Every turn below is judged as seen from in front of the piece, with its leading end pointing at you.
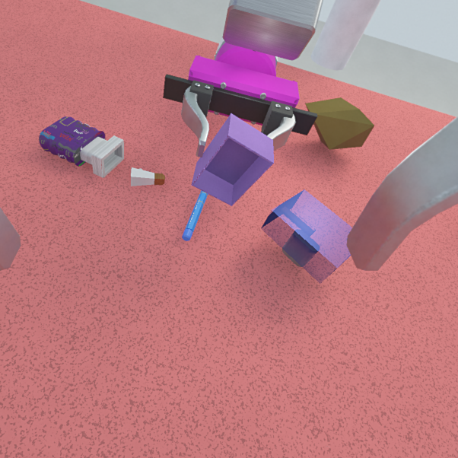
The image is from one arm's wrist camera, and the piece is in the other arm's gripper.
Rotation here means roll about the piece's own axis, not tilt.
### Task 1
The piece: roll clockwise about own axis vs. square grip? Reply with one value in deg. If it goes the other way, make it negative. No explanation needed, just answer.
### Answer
18
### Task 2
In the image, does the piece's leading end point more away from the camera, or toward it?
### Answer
Toward
